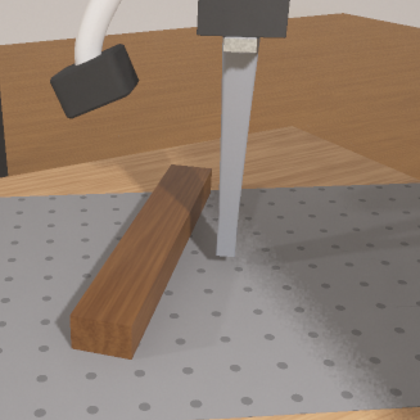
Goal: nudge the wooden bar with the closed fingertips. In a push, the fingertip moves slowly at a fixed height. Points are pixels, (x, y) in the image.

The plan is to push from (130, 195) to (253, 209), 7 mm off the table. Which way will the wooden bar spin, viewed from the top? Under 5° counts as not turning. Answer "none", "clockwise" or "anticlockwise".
clockwise
